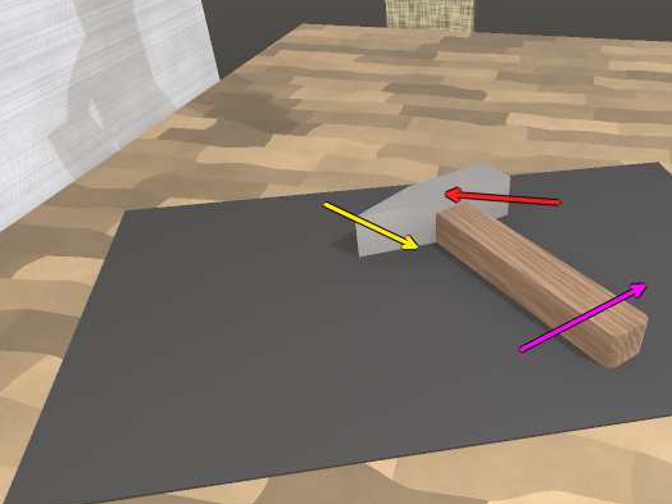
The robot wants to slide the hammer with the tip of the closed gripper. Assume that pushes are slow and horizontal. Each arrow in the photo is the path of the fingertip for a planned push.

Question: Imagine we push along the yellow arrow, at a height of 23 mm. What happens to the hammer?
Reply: It slides, and turns counterclockwise by about 40° (seen from above).
